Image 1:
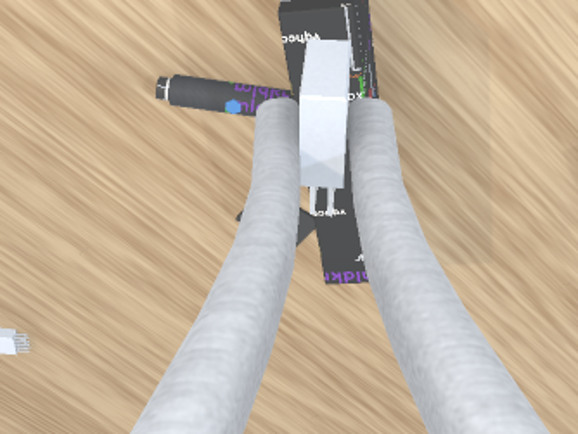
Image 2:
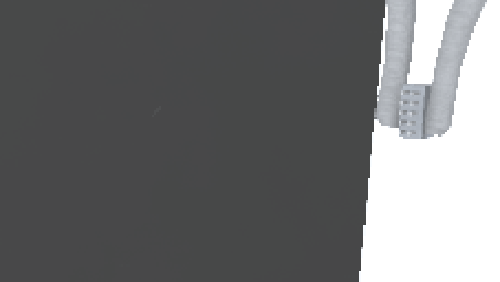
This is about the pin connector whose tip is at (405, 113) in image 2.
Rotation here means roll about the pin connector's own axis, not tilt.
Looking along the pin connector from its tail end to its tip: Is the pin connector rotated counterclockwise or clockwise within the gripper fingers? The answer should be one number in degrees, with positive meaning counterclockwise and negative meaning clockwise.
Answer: -5
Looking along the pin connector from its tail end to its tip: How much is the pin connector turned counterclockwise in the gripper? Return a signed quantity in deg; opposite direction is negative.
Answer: -5
